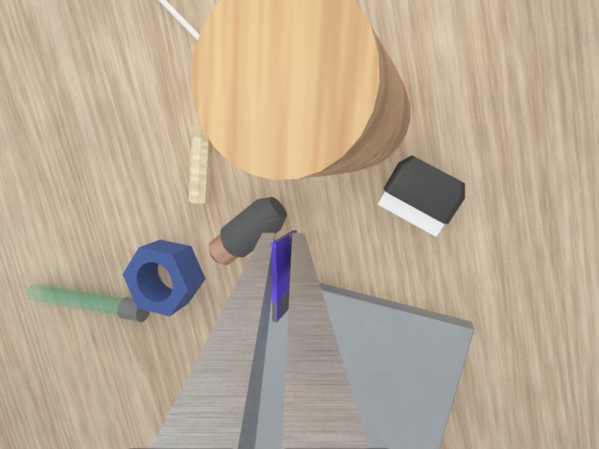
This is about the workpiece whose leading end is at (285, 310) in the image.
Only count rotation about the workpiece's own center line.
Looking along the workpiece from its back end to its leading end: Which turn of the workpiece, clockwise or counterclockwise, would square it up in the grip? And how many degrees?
Counterclockwise, 19°
